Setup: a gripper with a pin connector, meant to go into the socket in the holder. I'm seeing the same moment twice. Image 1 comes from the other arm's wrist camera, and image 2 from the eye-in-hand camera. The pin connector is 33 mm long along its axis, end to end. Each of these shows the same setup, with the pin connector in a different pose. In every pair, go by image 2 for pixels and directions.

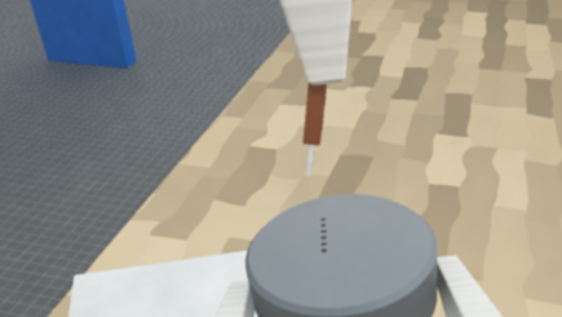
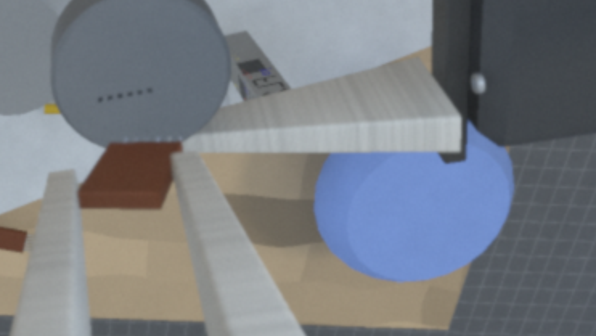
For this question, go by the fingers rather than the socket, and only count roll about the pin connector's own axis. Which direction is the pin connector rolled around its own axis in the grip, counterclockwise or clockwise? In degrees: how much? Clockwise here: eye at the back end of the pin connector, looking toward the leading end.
clockwise, 2°
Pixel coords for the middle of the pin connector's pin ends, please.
(152, 137)
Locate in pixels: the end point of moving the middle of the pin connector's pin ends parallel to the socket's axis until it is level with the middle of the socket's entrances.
(142, 93)

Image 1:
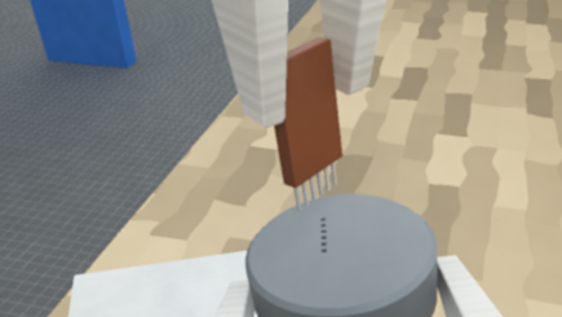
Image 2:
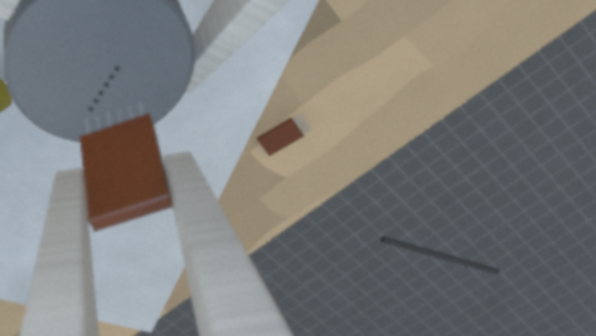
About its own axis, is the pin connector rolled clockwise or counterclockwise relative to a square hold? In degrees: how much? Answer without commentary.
counterclockwise, 12°
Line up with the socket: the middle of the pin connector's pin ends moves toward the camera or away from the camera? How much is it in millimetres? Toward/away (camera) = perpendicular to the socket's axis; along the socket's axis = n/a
away, 1.3 mm
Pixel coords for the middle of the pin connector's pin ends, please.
(113, 111)
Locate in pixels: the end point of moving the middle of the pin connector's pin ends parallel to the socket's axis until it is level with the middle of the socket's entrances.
(107, 84)

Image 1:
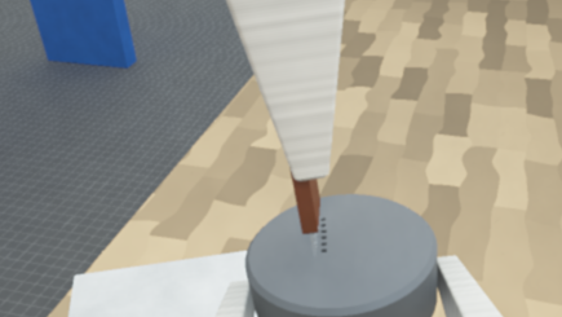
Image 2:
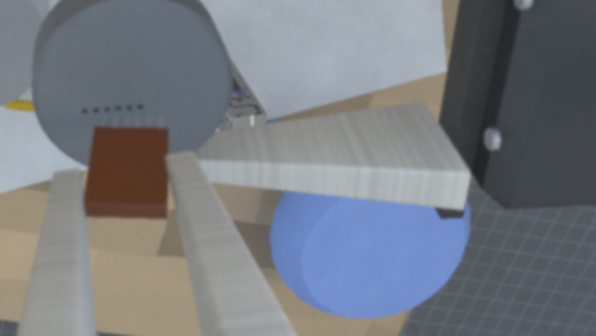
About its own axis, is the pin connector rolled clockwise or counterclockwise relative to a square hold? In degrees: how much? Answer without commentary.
clockwise, 6°
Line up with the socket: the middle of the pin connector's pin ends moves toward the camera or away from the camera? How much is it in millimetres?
toward, 2.0 mm
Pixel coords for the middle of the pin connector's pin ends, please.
(132, 116)
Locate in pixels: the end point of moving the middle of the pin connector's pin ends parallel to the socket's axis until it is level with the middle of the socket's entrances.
(132, 113)
